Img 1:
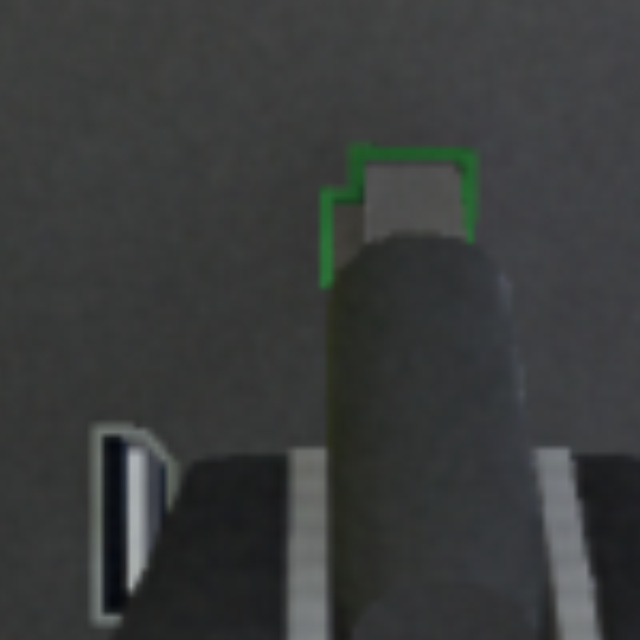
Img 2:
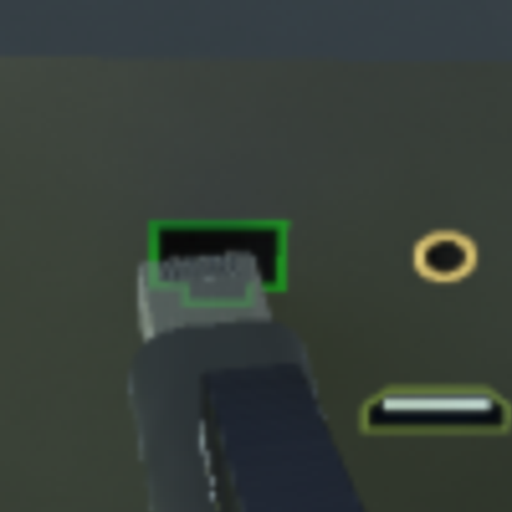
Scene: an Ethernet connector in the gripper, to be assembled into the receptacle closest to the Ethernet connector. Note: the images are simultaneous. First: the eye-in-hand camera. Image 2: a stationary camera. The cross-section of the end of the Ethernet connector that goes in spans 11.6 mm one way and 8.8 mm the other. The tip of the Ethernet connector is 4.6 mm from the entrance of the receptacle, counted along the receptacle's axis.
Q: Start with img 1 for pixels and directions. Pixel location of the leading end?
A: (410, 233)
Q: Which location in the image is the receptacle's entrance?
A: (411, 240)
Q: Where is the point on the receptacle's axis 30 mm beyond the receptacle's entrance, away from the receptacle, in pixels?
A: (387, 406)
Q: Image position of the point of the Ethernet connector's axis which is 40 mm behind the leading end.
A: (434, 585)
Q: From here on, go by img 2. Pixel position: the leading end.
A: (195, 283)
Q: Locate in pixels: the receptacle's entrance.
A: (218, 255)
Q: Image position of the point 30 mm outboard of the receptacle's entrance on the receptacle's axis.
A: (210, 457)
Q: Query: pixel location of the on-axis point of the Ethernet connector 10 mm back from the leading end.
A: (209, 340)
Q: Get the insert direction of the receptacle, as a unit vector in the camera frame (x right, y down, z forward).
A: [-0.04, -0.48, 0.87]
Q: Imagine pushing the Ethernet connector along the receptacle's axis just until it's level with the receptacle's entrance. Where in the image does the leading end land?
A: (197, 254)
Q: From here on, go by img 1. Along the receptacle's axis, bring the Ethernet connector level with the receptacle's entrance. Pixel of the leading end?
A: (413, 212)
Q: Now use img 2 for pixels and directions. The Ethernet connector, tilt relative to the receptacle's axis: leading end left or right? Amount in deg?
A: left, 9 degrees
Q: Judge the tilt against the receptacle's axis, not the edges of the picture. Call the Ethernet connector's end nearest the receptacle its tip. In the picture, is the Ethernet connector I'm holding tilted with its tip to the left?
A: Yes
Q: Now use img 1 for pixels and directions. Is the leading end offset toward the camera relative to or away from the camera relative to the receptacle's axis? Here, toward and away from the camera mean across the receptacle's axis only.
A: toward
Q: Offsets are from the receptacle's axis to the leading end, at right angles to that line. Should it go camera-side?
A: No.
